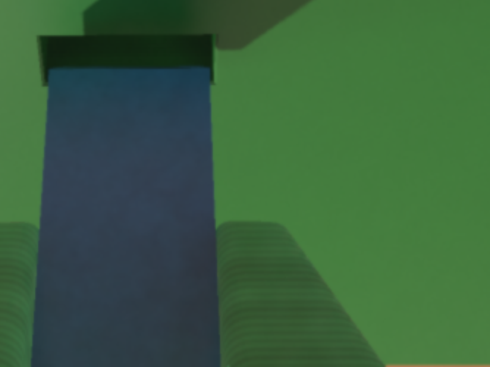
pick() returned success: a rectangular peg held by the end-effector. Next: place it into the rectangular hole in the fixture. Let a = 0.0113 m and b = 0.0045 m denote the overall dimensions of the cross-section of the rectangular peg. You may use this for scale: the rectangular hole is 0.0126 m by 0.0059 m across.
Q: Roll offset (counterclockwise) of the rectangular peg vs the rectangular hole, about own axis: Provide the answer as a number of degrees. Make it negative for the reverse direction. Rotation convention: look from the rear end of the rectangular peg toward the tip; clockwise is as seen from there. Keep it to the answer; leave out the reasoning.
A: 0.0

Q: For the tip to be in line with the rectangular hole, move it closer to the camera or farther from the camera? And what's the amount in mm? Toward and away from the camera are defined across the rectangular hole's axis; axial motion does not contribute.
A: 0.6 mm farther

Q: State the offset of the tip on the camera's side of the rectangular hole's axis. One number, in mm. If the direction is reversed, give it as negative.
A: 0.6

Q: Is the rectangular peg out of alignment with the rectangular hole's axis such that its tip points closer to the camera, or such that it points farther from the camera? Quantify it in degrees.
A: 0.0 deg
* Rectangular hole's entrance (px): (128, 60)
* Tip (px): (130, 80)
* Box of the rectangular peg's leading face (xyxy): [59, 66, 199, 93]
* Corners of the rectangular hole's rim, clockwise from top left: (39, 36), (215, 35), (214, 83), (44, 84)
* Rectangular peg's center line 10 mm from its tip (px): (128, 206)
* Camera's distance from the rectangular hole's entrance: 10.3 cm
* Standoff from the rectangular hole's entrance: 2.1 mm
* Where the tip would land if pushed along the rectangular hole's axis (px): (130, 55)
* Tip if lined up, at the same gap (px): (127, 85)
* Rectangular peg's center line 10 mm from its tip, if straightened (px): (128, 206)
